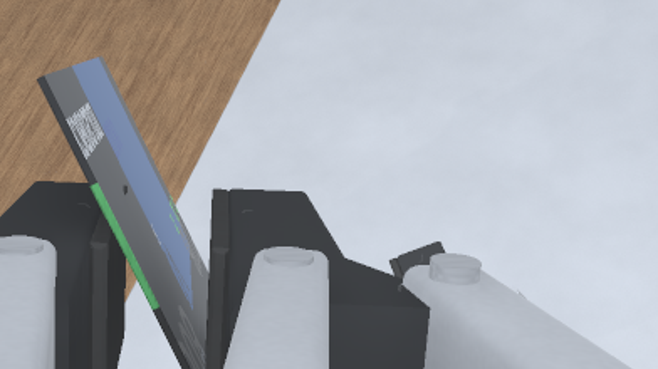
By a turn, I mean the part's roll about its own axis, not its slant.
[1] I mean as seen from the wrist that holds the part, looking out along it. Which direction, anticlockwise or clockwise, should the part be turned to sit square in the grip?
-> clockwise
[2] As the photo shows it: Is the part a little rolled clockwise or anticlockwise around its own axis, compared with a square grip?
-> anticlockwise
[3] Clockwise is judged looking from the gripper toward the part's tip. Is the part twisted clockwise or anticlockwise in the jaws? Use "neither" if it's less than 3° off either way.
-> anticlockwise
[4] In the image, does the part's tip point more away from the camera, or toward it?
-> away
